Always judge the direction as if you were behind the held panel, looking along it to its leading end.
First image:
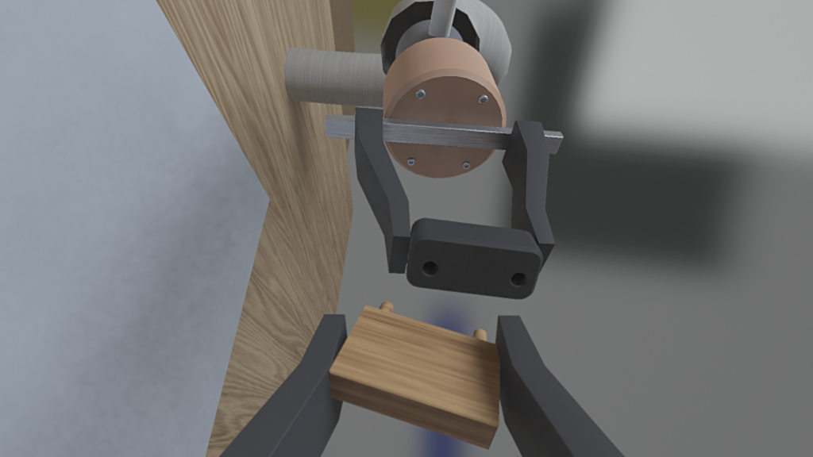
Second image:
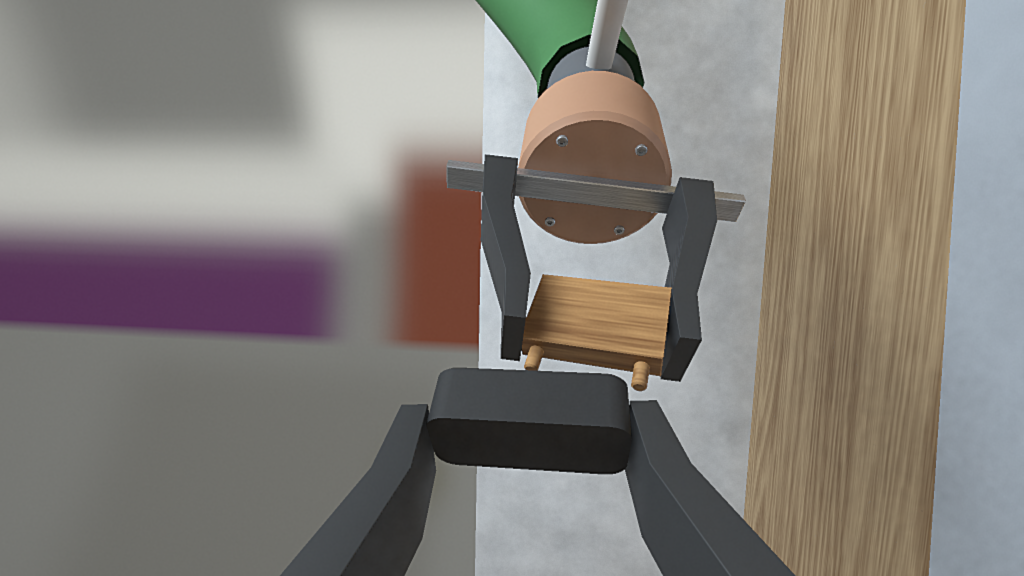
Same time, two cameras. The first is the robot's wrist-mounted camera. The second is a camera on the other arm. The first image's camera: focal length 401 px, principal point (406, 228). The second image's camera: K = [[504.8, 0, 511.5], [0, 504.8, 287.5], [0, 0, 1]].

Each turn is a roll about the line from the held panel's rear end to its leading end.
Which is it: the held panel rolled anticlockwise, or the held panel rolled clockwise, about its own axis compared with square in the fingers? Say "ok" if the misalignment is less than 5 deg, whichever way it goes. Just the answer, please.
Clockwise

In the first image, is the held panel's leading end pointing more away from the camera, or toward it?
Away
